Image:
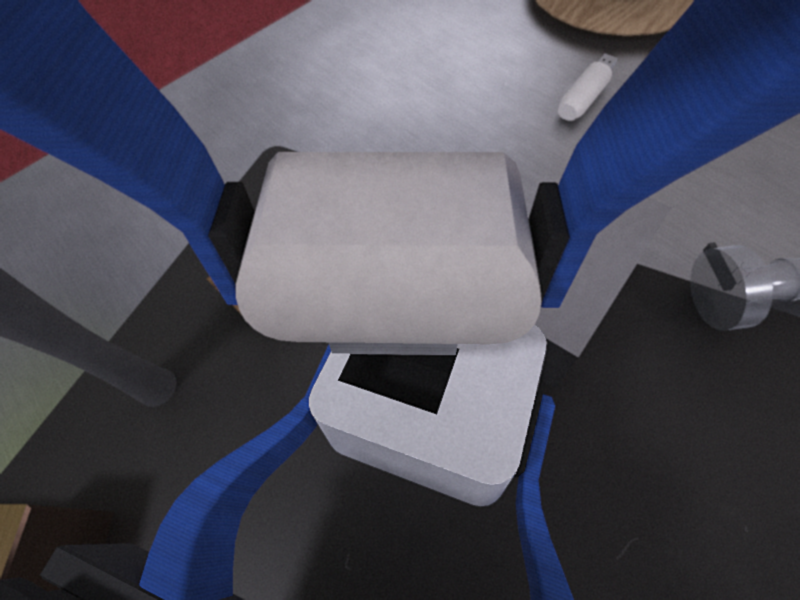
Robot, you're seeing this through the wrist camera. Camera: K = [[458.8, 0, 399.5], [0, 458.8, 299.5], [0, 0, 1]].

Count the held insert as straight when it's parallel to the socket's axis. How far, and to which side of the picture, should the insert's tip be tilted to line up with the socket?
2° to the right

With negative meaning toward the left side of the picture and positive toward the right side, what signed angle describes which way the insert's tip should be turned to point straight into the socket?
+2°

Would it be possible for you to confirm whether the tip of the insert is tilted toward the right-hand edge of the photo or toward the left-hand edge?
It is tilted toward the left-hand edge.

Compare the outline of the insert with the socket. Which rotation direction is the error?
Counterclockwise
